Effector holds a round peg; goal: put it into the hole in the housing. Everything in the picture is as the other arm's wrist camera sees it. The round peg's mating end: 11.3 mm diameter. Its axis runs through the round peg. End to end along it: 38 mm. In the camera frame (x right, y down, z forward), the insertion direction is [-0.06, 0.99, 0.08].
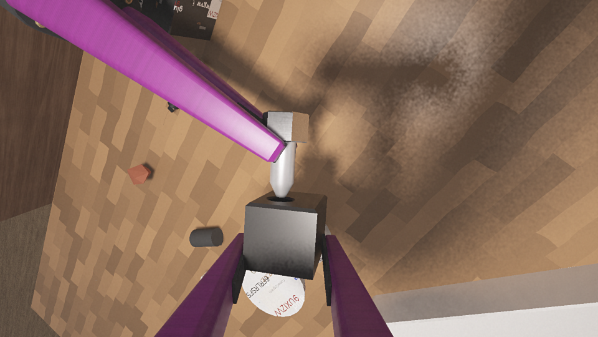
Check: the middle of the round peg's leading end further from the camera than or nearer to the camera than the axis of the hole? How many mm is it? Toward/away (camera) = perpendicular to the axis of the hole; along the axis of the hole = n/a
Hard to tell from this view: somewhere between 2.0 mm nearer and 8.0 mm further. A closer look or another angle would help.
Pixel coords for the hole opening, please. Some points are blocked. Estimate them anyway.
(280, 198)
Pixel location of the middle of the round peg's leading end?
(280, 196)
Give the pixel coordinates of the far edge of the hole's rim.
(280, 196)
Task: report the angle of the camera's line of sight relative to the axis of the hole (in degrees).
79°
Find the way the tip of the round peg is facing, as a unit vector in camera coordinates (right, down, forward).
[-0.06, 0.99, 0.08]
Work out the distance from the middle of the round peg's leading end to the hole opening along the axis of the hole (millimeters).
1.1 mm
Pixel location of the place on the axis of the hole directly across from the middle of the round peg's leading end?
(280, 196)
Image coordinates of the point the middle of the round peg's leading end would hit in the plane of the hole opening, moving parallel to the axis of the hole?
(280, 198)
